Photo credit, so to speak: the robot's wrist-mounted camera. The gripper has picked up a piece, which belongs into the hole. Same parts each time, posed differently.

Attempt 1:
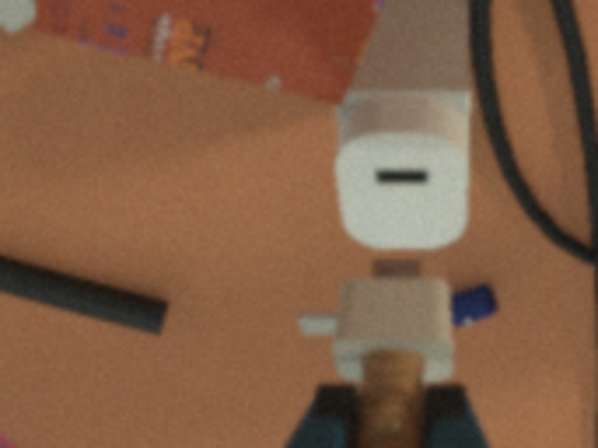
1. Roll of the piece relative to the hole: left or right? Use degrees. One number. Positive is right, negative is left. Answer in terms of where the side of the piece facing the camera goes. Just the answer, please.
0.0
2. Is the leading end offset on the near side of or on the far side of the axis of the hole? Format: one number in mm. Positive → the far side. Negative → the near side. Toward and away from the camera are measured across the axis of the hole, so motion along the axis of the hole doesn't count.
0.0
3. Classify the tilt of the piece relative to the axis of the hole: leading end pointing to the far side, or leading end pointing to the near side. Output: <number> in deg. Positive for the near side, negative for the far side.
0.0
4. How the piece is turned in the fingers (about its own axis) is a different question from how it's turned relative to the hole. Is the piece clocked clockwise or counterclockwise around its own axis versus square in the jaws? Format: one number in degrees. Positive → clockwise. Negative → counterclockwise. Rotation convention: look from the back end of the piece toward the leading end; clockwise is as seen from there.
0.0
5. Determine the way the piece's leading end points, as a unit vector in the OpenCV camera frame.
[0.00, -0.79, 0.61]

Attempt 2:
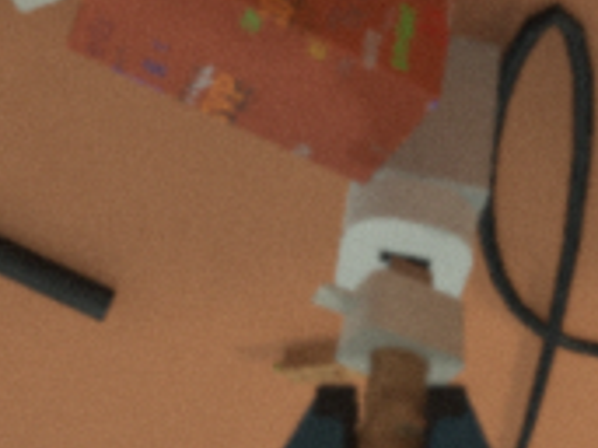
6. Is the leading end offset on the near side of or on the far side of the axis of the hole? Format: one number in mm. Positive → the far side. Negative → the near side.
-9.2
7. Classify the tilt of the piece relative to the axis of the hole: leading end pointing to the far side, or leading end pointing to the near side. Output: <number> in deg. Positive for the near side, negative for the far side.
-3.0
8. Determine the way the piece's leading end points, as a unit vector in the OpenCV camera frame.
[0.06, -0.76, 0.65]

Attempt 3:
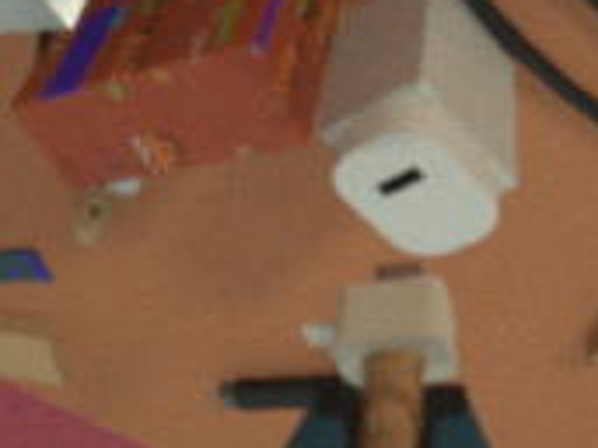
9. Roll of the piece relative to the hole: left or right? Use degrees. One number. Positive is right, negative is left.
23.6
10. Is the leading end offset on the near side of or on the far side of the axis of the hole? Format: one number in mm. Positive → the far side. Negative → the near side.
-1.7
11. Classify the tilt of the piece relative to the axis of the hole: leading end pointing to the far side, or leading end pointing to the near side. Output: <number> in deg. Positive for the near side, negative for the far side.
-0.3
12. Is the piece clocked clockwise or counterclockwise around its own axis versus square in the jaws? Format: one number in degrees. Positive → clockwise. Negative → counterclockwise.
-11.4
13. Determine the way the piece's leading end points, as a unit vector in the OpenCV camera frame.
[0.01, -0.76, 0.65]

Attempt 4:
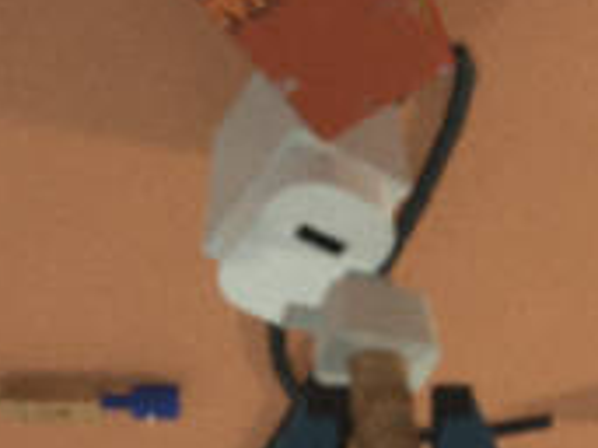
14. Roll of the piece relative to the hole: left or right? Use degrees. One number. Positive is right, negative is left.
-15.9
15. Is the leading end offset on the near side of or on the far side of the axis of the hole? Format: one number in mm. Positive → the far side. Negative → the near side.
5.3
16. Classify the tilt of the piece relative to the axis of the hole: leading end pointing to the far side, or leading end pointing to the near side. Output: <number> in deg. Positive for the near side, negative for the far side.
2.4
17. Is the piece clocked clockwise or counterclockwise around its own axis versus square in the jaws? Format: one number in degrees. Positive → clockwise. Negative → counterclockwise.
23.4
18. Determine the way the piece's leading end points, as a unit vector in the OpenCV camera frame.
[-0.14, -0.69, 0.70]

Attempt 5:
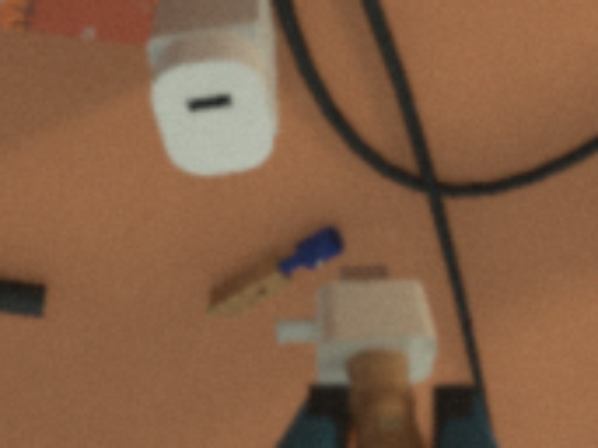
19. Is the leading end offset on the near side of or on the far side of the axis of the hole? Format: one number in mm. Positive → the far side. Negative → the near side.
-5.1
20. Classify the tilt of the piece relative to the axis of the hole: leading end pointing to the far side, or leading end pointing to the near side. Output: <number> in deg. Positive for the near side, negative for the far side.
-3.2
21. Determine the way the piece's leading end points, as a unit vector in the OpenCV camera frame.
[-0.17, -0.74, 0.65]

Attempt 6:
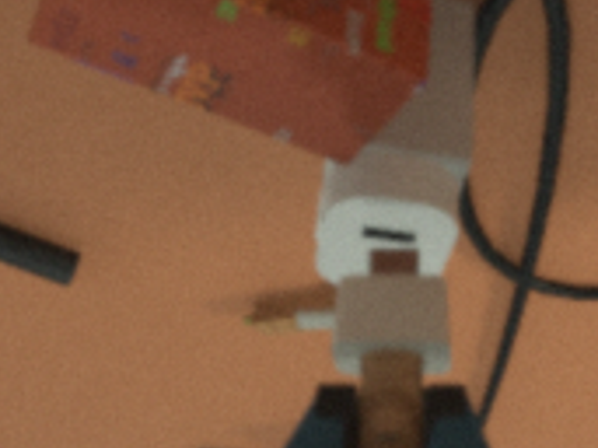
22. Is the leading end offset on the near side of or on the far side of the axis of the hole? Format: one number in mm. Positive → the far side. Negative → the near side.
-8.5
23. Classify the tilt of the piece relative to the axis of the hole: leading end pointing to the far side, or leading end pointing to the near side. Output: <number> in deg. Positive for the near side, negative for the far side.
0.4
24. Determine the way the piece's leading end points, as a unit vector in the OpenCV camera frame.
[-0.01, -0.86, 0.52]

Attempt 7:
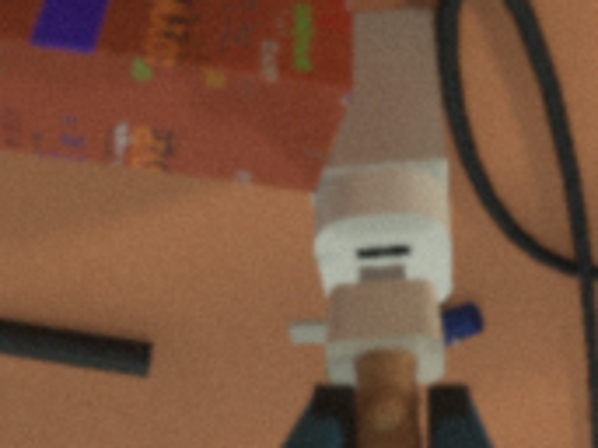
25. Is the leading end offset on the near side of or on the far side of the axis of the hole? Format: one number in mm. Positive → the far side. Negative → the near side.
-3.6
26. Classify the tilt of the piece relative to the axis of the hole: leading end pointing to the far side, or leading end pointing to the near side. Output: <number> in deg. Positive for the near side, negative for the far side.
-7.6
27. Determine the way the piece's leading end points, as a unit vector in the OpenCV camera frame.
[-0.08, -0.74, 0.67]

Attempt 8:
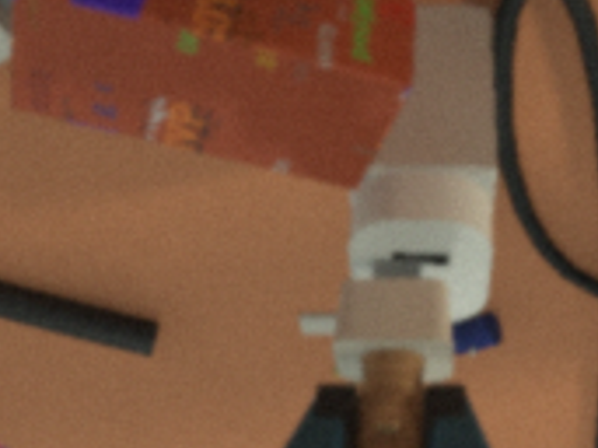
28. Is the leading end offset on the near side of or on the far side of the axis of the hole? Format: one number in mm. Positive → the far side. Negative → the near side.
0.8
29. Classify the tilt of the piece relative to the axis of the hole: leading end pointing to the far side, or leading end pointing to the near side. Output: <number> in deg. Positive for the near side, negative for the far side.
-3.4
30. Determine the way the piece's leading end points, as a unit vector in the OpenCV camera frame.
[0.00, -0.79, 0.61]
